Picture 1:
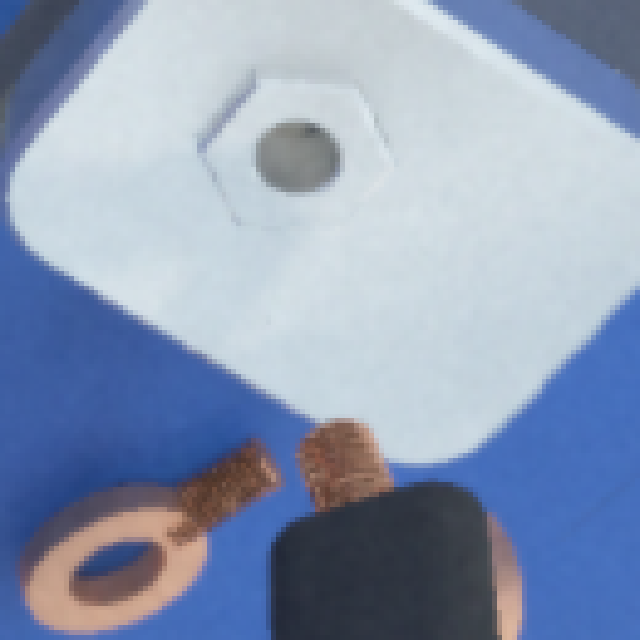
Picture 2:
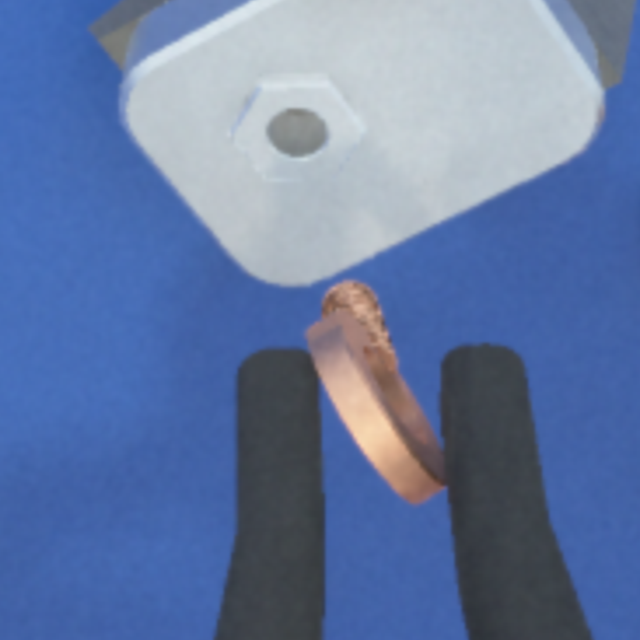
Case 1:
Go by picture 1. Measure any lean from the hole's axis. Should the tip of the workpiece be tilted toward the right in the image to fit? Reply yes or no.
yes
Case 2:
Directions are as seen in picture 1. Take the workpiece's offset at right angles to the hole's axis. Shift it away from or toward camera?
Toward
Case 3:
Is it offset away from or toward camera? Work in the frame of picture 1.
Away
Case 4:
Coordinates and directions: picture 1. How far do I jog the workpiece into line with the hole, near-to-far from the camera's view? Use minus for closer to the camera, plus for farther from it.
-4.6 mm
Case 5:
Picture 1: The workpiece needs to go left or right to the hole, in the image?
Left
